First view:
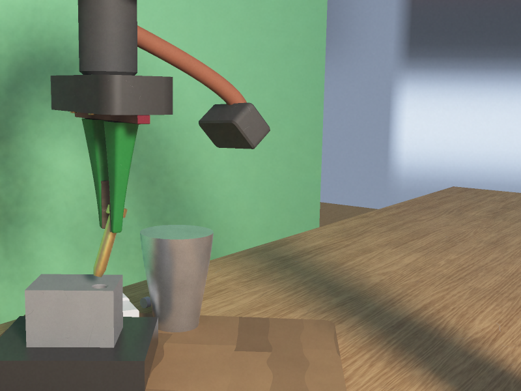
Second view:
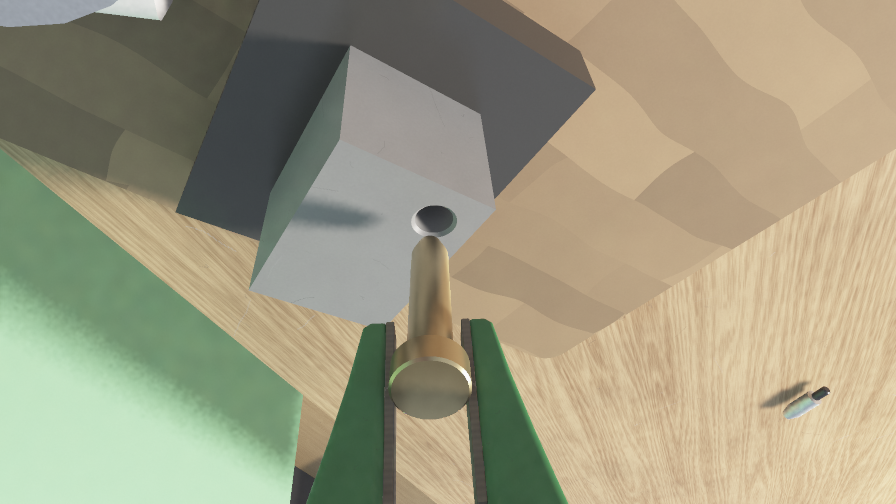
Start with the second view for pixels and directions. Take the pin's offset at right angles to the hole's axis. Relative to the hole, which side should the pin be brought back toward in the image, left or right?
Right
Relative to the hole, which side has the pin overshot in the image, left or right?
Left
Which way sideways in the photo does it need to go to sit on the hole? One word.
right
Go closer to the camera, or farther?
Closer.
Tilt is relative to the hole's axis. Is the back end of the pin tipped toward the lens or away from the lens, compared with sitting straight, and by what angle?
Toward the lens, 19°
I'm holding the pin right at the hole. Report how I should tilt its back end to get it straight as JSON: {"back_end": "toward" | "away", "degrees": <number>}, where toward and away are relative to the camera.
{"back_end": "away", "degrees": 19}
